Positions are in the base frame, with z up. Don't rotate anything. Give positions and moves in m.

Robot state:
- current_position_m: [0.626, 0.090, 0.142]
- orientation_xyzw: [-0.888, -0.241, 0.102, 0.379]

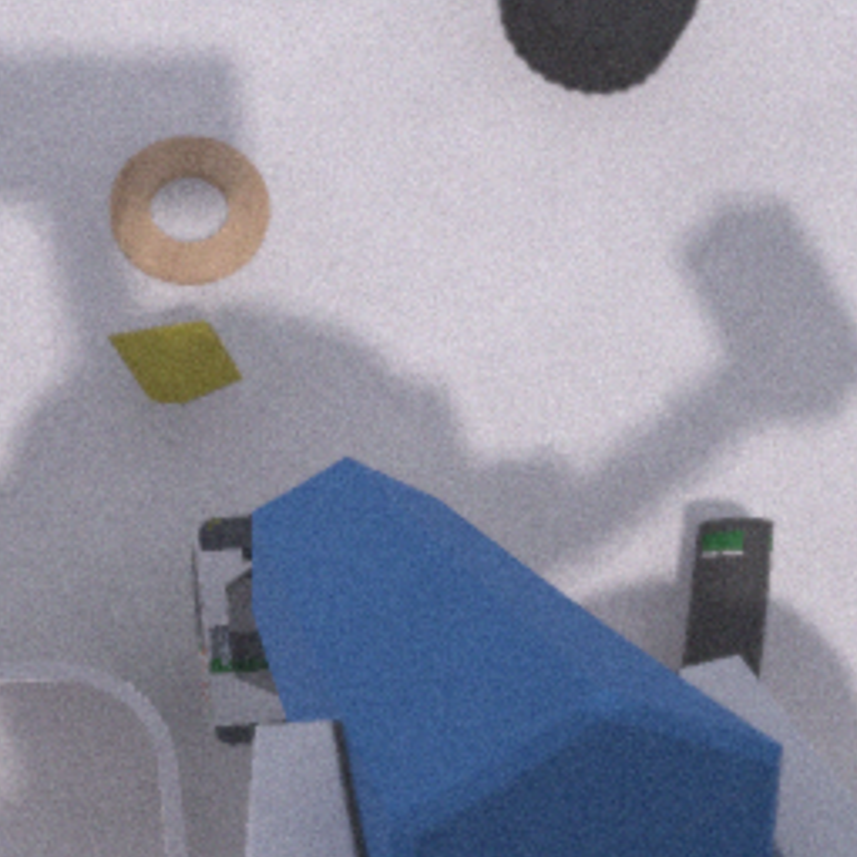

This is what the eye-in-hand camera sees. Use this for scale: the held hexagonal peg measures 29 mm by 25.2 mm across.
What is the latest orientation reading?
[-0.888, -0.241, 0.102, 0.379]
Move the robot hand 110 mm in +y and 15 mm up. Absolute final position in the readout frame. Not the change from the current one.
[0.626, 0.200, 0.157]
